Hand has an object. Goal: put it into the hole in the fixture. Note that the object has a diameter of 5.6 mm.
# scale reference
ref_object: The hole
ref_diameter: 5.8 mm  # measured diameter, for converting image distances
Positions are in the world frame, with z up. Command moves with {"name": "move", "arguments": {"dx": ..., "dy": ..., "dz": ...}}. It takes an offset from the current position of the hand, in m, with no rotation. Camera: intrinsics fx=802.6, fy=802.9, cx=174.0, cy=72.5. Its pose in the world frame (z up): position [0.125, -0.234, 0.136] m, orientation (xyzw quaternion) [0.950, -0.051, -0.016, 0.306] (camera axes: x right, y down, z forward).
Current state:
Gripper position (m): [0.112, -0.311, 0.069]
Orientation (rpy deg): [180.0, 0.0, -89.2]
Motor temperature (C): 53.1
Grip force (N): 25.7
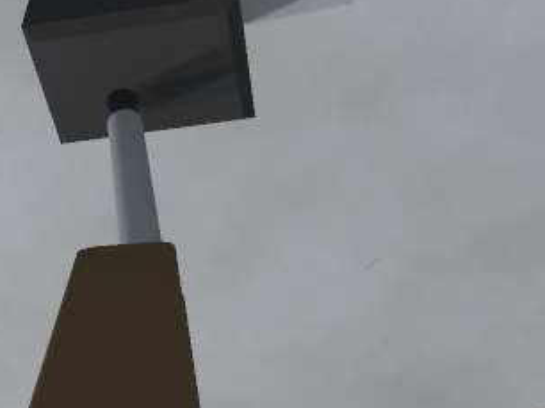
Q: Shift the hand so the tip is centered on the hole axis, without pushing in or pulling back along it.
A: {"name": "move", "arguments": {"dx": 0.000, "dy": 0.001, "dz": 0.000}}

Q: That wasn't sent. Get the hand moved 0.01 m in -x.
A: {"name": "move", "arguments": {"dx": -0.010, "dy": 0.000, "dz": 0.000}}
